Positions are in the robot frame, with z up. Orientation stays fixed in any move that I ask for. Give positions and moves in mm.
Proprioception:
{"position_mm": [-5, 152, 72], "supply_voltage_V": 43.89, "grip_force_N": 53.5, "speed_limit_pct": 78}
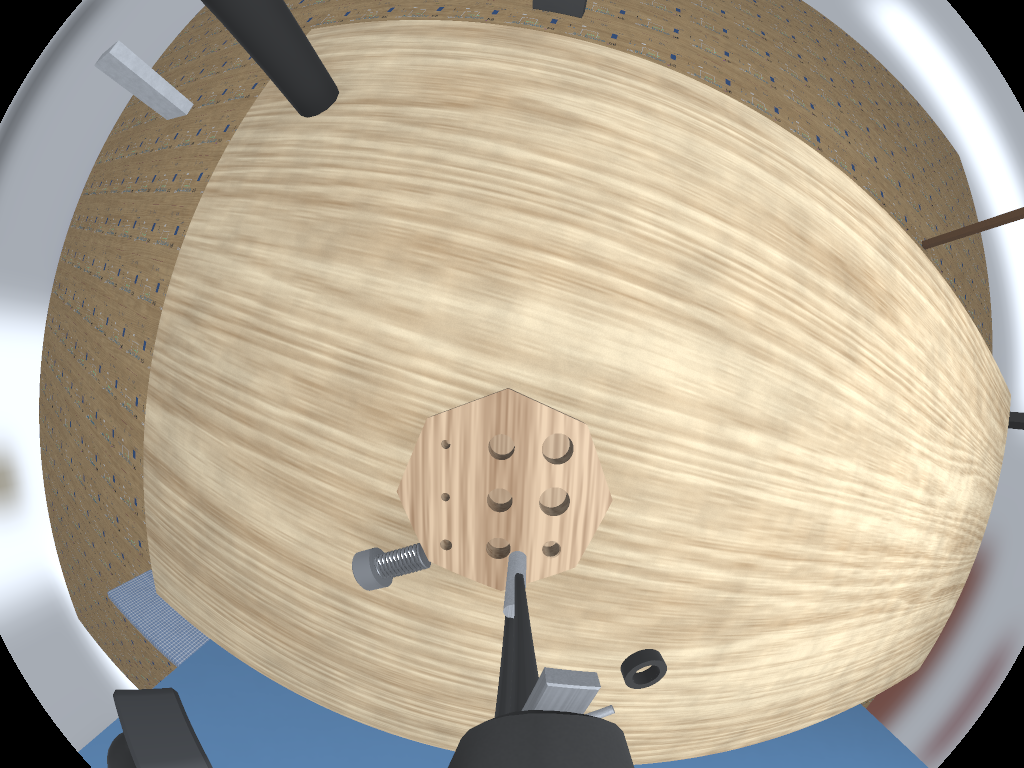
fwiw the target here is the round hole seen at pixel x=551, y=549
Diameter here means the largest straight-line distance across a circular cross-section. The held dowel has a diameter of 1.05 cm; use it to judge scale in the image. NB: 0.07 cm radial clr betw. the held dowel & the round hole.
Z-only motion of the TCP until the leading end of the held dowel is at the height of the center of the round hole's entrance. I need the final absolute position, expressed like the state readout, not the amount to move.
[-5, 152, 44]
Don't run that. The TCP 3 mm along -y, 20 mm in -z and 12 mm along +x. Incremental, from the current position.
[12, -3, -20]
